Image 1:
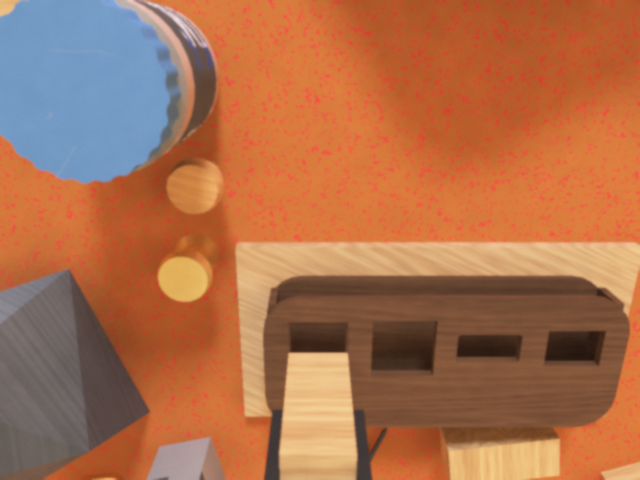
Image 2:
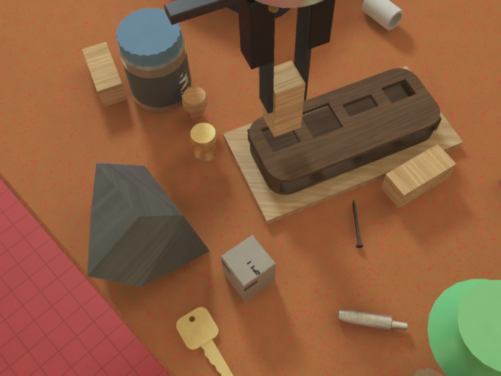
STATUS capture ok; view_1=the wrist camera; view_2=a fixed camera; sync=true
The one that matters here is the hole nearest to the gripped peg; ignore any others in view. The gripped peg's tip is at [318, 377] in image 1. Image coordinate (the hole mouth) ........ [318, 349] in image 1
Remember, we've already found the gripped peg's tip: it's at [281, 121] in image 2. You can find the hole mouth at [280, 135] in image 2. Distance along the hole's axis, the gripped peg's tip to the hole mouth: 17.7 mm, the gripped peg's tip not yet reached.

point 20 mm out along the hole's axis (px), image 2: [281, 118]
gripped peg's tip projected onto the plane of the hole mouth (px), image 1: [318, 349]
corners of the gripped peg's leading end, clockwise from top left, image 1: [288, 352], [347, 352], [346, 401], [289, 401]
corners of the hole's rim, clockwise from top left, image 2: [261, 129], [287, 119], [300, 141], [273, 151]
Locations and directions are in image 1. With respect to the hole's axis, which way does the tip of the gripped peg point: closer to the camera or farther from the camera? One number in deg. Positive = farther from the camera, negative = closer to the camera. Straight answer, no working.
-0.5
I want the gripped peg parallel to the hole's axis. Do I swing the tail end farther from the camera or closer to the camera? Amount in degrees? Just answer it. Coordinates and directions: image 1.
closer, 0.5°
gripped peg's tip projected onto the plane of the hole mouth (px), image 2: [280, 135]
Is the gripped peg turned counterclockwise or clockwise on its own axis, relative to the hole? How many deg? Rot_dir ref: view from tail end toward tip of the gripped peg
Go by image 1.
0.0°
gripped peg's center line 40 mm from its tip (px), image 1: [318, 465]
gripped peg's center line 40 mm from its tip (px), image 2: [283, 84]
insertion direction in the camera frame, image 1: [0.00, -0.34, 0.94]
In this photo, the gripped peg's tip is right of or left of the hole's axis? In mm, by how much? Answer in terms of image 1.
0.0 mm
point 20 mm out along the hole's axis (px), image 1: [318, 380]
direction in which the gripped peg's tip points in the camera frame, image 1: [0.00, -0.35, 0.94]
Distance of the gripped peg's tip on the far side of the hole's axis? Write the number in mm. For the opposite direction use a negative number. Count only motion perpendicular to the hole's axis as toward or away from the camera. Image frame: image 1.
0.3
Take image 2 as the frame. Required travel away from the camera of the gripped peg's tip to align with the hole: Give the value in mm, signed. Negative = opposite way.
0.3
